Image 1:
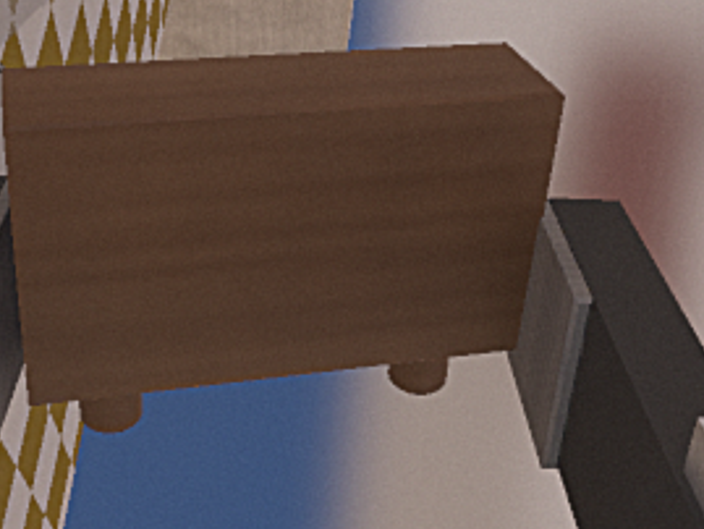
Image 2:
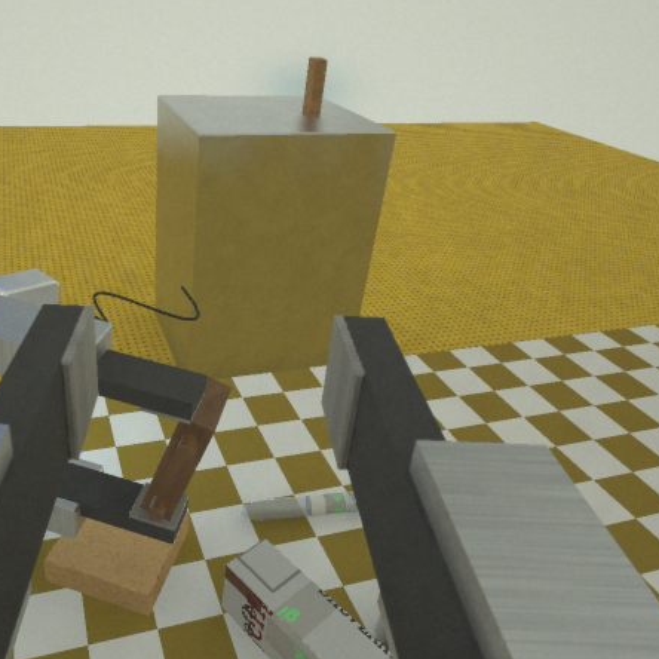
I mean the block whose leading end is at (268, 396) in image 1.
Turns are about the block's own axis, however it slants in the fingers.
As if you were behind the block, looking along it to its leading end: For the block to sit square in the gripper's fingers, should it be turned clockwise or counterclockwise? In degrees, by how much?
14° clockwise
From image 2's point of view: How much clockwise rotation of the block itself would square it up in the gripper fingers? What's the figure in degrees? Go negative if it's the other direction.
-14
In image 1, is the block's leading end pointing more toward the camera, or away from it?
away
